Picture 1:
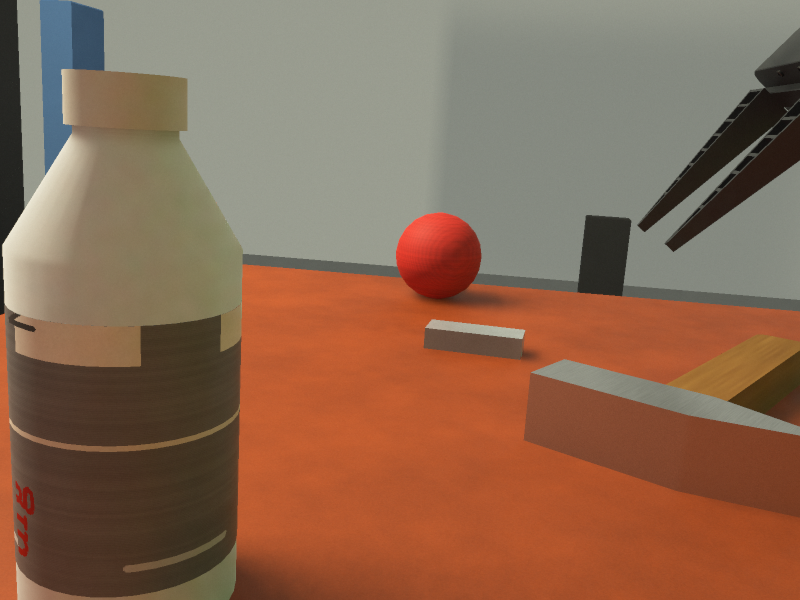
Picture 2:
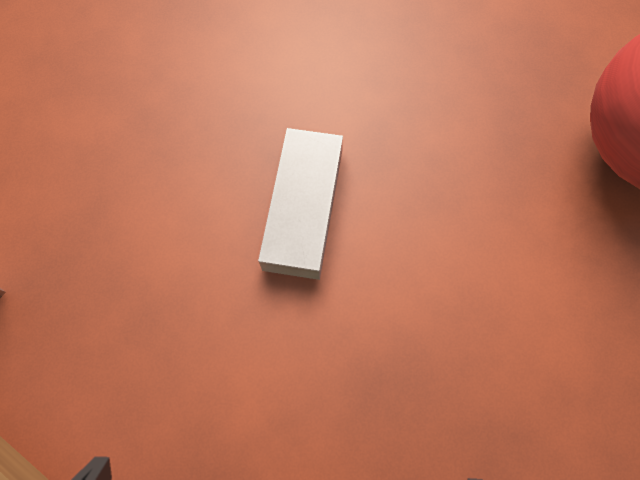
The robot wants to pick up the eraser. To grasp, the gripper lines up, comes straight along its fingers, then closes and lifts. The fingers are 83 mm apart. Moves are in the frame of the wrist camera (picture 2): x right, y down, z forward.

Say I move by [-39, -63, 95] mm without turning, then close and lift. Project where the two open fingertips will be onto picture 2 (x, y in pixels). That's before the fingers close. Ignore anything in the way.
[101, 216] and [305, 224]

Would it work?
No
